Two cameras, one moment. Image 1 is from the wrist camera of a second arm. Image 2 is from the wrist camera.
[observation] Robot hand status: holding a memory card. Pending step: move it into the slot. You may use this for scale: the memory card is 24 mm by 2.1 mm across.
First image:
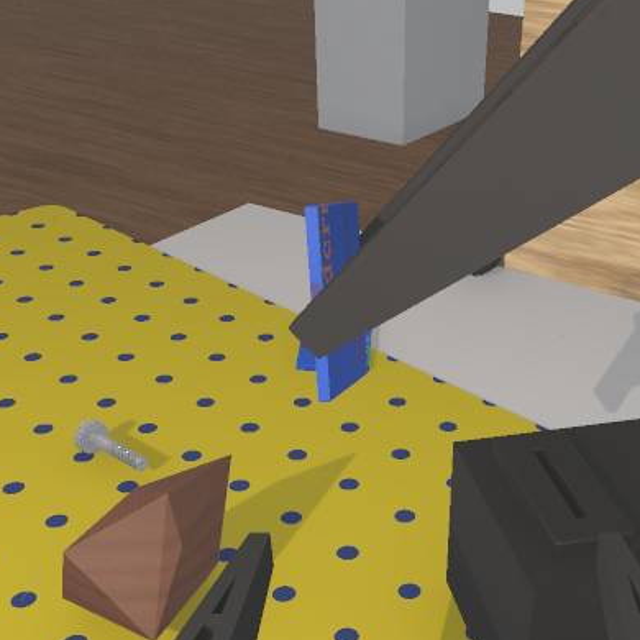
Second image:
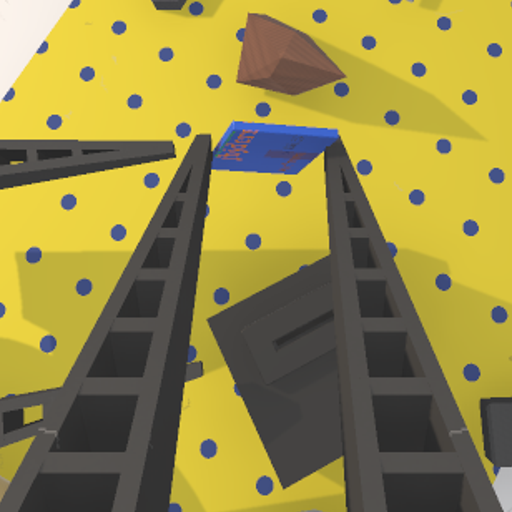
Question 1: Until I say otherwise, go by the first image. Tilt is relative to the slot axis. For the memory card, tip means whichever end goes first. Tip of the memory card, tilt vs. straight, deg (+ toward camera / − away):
17.4°
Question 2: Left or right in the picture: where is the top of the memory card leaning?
Left
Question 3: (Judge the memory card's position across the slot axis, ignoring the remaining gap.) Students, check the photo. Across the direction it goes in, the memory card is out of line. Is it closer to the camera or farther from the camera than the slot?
Closer
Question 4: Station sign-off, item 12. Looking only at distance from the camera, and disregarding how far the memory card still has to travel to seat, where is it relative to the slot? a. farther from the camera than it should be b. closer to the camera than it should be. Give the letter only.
b
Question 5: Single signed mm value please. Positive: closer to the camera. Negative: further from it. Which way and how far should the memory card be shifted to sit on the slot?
-10.8
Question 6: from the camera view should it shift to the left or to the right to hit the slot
to the right
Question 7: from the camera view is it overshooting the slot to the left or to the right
to the left
